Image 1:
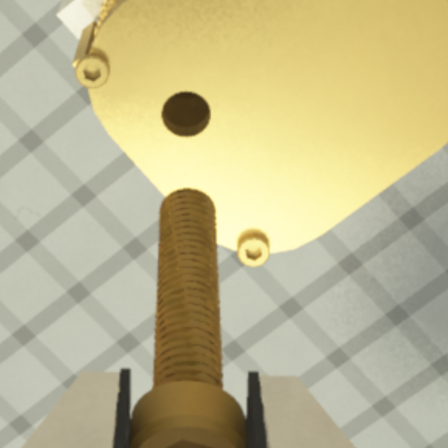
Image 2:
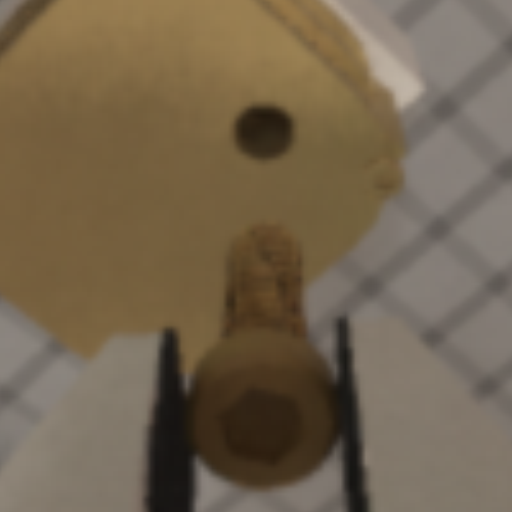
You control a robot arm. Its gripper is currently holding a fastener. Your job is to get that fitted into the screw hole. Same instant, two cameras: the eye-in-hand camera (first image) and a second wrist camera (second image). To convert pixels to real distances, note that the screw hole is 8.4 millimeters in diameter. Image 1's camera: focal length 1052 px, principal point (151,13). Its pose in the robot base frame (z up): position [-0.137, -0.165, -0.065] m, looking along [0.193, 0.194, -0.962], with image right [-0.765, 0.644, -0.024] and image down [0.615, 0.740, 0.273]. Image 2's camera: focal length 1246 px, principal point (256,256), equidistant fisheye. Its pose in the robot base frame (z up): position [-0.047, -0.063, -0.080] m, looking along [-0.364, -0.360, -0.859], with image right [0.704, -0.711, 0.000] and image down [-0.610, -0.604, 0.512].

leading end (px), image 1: (187,209)
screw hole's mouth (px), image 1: (186,114)
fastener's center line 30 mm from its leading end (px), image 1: (187,376)
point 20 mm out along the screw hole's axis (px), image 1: (187,163)
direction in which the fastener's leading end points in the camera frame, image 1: [0.03, -0.47, 0.88]
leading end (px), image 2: (265,254)
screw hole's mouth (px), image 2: (263,132)
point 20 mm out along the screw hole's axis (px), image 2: (264,203)
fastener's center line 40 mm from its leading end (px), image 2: (262,417)
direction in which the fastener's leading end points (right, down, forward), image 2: [0.01, -0.32, 0.95]
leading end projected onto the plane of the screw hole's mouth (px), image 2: (263,125)
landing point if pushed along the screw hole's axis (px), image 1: (185,119)

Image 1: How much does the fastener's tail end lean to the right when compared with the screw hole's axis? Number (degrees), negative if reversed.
-1

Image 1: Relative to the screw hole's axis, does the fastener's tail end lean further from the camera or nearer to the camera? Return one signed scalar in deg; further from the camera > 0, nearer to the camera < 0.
12

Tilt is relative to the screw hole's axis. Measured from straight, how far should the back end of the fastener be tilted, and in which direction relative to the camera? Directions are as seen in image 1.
12°, toward the camera

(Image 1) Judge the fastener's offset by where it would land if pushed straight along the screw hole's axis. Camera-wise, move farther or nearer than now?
Nearer

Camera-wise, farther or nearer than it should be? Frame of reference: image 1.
Farther

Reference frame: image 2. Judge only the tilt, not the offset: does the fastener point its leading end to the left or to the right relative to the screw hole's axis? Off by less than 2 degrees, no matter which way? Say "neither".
neither

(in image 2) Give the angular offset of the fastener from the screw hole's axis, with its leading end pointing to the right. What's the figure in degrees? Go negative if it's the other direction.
0
